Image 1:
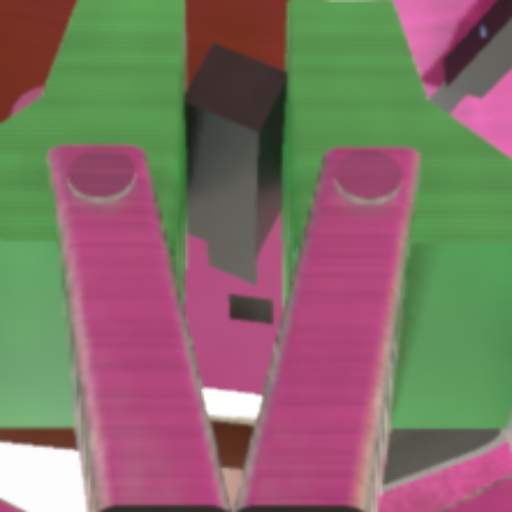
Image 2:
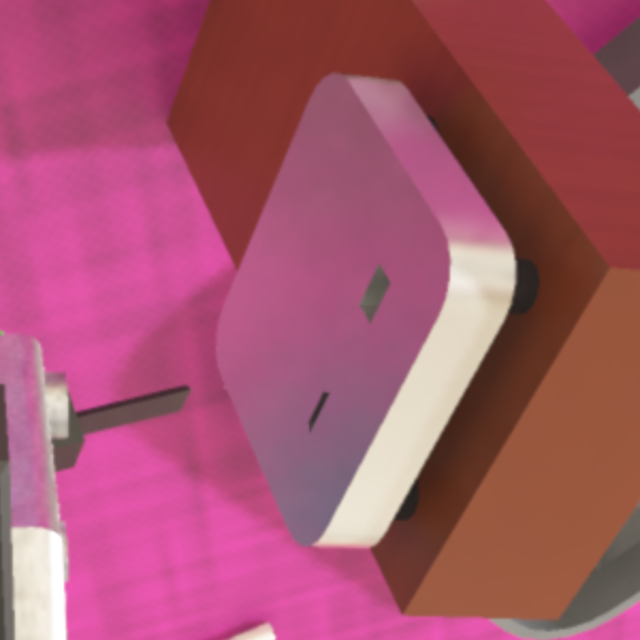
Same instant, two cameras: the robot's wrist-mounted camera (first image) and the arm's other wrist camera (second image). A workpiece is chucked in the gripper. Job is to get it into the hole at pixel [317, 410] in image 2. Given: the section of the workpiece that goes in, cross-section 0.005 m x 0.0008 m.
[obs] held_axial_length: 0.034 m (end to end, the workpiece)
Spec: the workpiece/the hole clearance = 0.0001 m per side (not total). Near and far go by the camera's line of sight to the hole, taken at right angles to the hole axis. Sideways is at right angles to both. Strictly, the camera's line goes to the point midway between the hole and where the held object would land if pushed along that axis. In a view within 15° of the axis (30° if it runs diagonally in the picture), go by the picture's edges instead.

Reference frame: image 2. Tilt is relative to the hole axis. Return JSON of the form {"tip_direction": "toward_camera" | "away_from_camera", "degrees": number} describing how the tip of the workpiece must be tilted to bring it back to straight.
{"tip_direction": "away_from_camera", "degrees": 4.8}

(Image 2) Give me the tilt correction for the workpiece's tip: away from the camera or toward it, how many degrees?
Away from the camera, 4.8°

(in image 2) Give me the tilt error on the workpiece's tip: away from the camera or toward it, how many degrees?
Toward the camera, 4.8°

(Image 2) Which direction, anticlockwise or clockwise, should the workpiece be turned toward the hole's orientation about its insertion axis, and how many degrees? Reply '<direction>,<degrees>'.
anticlockwise,24.8

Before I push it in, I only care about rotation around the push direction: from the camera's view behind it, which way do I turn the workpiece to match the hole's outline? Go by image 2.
Counterclockwise

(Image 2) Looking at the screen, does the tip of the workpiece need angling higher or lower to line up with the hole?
Lower

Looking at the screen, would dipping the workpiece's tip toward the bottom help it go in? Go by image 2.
Yes

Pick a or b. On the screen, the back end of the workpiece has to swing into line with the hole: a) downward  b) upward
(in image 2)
b

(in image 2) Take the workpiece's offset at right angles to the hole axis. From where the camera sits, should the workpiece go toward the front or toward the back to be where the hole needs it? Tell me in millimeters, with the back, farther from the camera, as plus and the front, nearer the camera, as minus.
+10.4 mm
